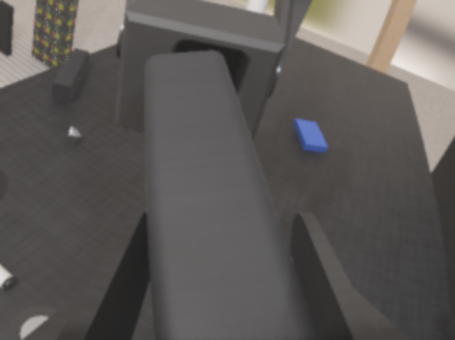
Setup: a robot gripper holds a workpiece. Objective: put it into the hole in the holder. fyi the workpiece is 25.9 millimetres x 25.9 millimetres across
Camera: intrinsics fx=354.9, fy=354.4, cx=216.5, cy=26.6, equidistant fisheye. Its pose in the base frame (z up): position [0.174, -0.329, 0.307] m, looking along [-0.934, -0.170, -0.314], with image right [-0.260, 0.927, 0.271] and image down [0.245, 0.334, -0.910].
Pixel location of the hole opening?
[206, 80]
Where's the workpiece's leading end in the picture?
[186, 85]
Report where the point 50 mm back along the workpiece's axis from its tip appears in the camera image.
[207, 212]
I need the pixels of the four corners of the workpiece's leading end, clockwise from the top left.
[143, 55], [224, 49], [223, 110], [151, 117]
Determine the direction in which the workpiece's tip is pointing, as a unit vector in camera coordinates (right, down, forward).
[-0.16, -0.46, 0.87]
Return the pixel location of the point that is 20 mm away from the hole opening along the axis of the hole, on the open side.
[201, 111]
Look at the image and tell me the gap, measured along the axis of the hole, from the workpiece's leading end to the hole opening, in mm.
9 mm
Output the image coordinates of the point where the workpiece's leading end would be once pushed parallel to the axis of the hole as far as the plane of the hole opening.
[189, 73]
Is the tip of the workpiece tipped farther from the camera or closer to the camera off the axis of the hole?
Closer
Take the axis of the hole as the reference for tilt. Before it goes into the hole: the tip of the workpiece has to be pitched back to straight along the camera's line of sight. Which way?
Away from the lens
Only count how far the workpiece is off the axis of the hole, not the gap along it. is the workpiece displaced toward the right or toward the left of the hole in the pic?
toward the left
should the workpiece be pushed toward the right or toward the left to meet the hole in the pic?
toward the right
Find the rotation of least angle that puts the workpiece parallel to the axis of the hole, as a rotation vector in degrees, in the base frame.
[0, -4, -14]
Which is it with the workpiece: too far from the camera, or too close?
Too close to the camera, 1 mm.
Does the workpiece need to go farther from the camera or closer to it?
Farther from the camera, by 1 mm.
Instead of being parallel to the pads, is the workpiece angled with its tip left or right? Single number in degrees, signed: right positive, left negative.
-11
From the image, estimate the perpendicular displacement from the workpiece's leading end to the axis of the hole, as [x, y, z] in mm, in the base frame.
[-1.6, 6.5, -0.7]
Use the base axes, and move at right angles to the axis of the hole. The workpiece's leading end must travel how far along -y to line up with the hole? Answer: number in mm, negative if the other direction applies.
-6
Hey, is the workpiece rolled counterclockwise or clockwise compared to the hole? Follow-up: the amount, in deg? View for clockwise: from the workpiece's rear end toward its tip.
Counterclockwise, 12 degrees
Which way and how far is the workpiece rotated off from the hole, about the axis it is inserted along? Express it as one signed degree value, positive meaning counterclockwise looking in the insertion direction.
+12°
